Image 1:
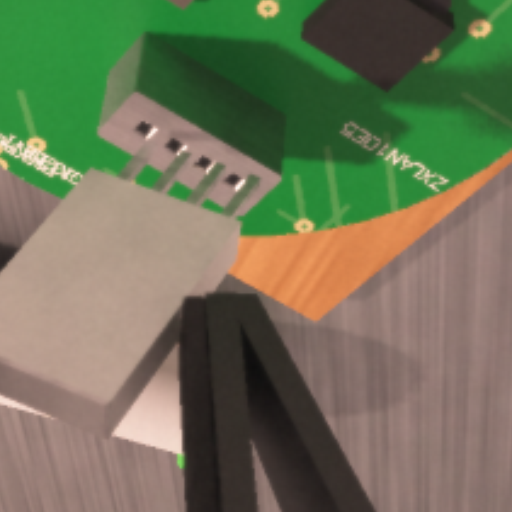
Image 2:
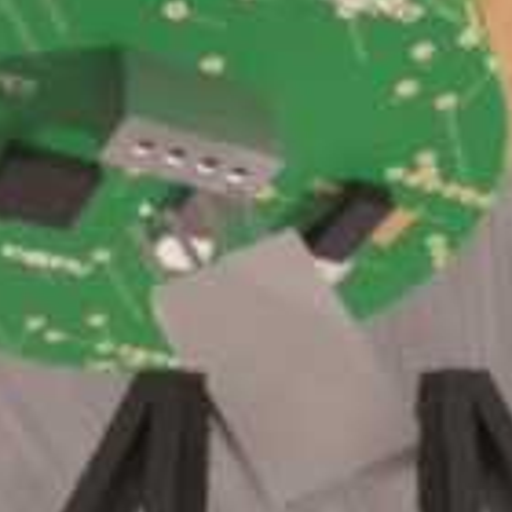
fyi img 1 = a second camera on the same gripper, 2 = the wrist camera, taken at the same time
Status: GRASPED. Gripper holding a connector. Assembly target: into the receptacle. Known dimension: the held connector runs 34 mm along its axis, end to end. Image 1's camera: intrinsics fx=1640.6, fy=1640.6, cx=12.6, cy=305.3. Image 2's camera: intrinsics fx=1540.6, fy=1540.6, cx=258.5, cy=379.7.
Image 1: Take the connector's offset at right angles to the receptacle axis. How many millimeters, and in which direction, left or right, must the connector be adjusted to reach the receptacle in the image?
1.3 mm, left

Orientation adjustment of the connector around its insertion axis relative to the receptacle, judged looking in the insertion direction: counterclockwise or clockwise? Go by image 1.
clockwise

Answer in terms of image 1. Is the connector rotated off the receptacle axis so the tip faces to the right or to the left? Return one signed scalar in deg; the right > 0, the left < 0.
21

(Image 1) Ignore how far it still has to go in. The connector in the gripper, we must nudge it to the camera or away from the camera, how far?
Away from the camera, 2.5 mm.

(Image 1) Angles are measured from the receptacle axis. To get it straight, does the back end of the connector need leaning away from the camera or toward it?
Away from the camera

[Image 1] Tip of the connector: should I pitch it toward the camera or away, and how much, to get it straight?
Toward, 3°

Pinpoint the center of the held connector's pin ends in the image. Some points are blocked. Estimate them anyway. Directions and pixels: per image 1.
(203, 162)

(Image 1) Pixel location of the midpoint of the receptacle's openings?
(189, 156)

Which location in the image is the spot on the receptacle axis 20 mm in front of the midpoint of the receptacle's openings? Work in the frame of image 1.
(169, 306)

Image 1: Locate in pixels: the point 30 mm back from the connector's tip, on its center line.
(47, 360)

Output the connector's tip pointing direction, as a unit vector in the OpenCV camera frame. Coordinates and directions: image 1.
[0.50, -0.60, 0.63]

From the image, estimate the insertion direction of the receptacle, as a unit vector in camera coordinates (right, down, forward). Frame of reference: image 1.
[0.16, -0.72, 0.67]

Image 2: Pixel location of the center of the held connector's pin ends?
(183, 205)

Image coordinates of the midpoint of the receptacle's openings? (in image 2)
(192, 160)

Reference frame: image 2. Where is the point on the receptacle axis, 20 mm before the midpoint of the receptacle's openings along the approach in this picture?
(214, 330)

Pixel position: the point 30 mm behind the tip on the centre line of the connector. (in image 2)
(332, 451)

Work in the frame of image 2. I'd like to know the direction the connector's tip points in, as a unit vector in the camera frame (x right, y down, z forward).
[-0.46, -0.78, 0.42]

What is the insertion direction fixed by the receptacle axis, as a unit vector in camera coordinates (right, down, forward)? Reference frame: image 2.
[-0.12, -0.84, 0.52]

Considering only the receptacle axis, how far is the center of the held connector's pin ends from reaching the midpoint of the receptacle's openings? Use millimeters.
3.5 mm

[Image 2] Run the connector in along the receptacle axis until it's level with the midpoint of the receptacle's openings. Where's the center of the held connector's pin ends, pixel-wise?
(180, 178)

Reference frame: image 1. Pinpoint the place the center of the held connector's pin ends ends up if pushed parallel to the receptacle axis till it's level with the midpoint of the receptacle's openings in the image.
(206, 137)

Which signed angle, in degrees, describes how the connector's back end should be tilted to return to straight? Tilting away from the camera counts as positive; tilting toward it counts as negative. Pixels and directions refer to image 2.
-4°
